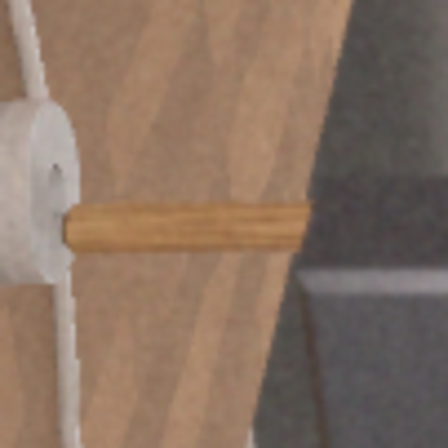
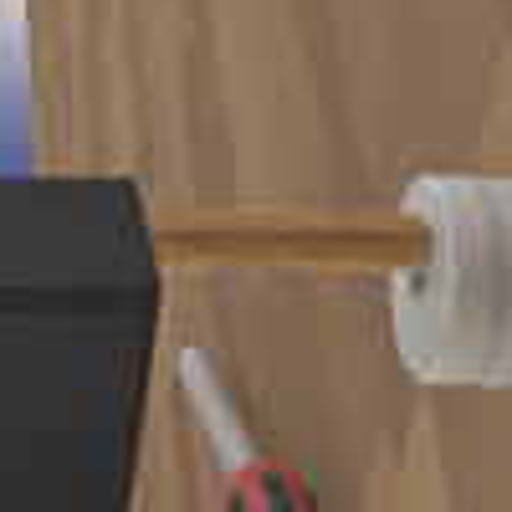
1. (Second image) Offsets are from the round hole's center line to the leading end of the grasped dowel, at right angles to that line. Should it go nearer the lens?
No

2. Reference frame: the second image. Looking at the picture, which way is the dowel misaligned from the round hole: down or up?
Up

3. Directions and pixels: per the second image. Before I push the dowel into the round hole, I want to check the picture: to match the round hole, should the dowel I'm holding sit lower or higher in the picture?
lower

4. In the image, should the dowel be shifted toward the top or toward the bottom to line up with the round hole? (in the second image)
Toward the bottom
